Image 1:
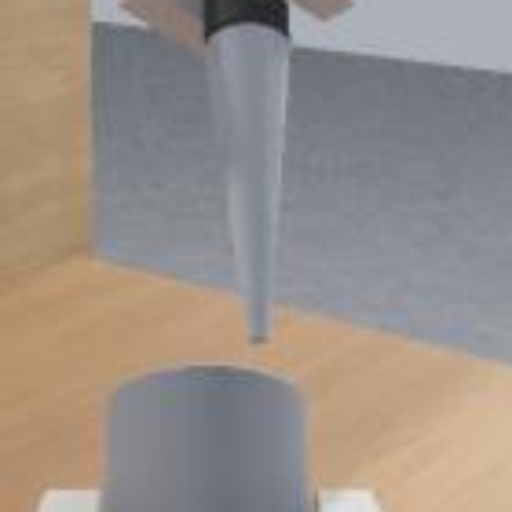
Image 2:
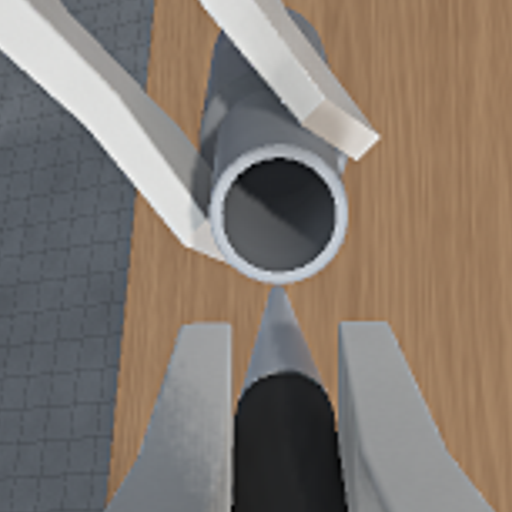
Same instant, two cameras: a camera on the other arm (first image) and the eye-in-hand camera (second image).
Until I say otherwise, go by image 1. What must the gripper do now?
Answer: Shift the held component 5 mm left and 5 mm to the near side. Then slide it straight in.
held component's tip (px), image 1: (258, 340)
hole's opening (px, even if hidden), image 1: (205, 403)
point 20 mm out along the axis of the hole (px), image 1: (203, 220)
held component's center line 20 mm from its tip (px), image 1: (252, 172)
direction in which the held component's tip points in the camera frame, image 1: [0.00, 0.76, -0.65]
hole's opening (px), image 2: (279, 215)
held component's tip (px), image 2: (277, 292)
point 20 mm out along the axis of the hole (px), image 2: (282, 263)
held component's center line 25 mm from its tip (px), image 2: (281, 371)
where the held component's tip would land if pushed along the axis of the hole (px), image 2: (276, 270)
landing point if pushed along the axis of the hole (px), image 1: (261, 424)
